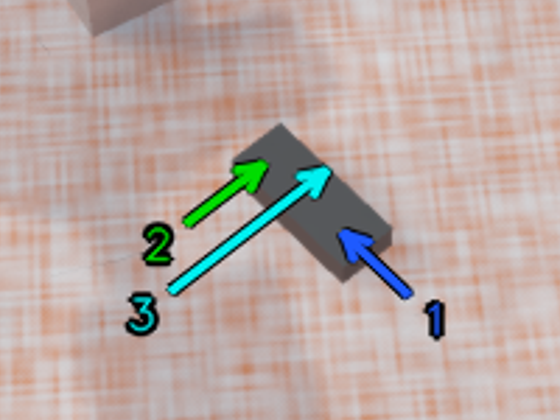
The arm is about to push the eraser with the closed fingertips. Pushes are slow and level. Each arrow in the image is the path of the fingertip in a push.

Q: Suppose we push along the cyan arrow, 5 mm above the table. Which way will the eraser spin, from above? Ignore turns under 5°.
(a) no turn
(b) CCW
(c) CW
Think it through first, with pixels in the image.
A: The push goes from (172, 289) to (325, 171).
In the image, it goes mostly right.
The center of mass is at (311, 202).
The push's line passes above the center of mass.
Pushing right, above the center of mass, turns it clockwise.
Answer: c
